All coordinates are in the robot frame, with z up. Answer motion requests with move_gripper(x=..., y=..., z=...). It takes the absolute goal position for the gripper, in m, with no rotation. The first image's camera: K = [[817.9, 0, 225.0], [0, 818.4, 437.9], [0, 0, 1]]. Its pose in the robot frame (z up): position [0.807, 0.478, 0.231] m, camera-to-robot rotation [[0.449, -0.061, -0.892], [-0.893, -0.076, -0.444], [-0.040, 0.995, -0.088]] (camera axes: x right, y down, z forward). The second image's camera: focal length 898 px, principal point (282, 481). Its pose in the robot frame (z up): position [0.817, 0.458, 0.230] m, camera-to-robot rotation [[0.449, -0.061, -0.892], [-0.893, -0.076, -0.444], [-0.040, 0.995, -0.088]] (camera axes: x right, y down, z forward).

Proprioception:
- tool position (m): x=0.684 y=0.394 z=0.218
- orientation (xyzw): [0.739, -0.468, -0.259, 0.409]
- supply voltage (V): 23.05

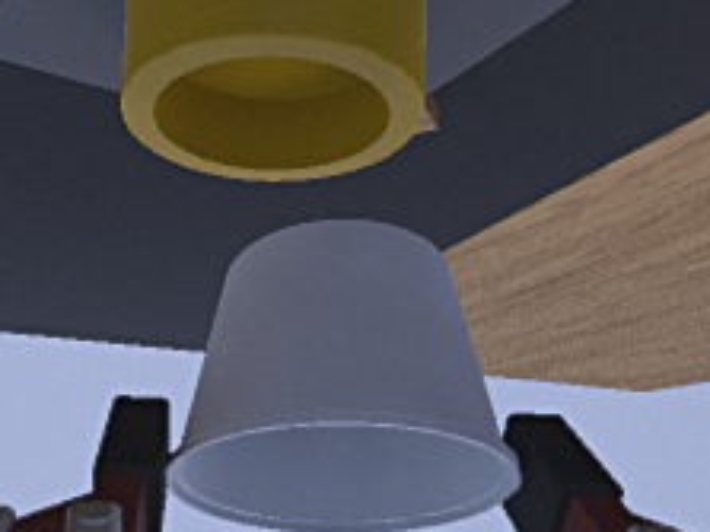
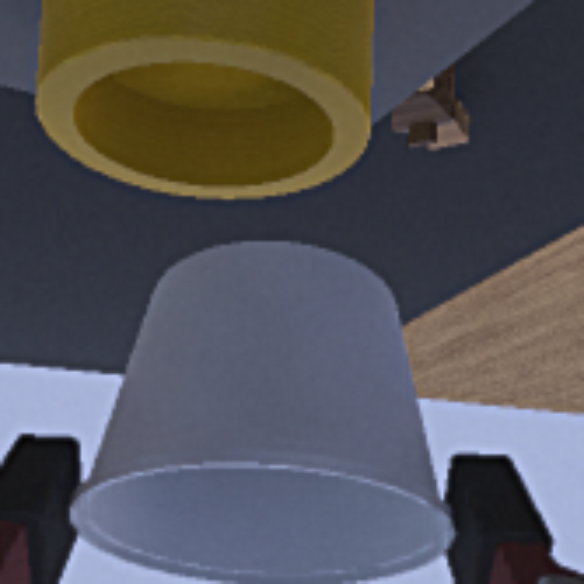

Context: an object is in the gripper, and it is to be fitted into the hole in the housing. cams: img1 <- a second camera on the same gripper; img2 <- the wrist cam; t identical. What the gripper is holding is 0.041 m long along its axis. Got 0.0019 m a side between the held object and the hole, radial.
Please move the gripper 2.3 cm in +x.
move_gripper(x=0.707, y=0.394, z=0.218)
